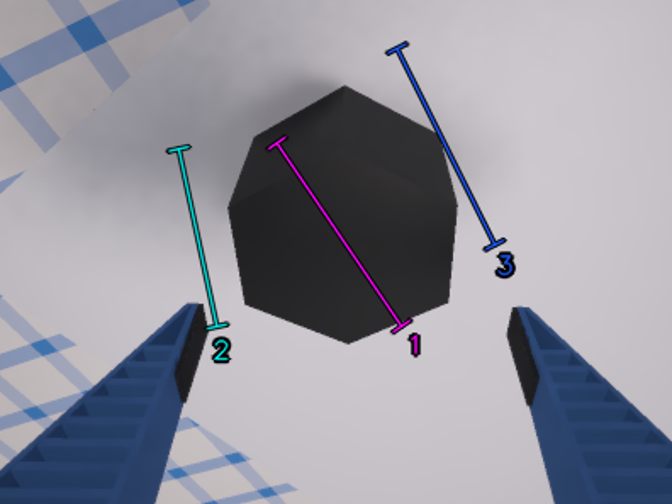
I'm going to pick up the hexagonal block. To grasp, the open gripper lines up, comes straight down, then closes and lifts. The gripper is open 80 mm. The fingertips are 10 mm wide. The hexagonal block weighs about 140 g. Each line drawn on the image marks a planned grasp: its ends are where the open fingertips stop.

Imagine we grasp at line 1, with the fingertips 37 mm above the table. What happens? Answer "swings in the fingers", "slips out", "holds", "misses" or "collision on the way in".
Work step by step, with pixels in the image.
Open fingertips: (276, 143) and (401, 326)
Way in: clear.
The fingers overlap it by 7 mm from their tips.
Width at the pads: 64 mm
Once gripped, the pads press on it head-on.
Weight: about 140 g
Center of mass: (346, 215), 0 mm horizontally from the middle of where it's gripped
The pads can hold that.
Answer: holds
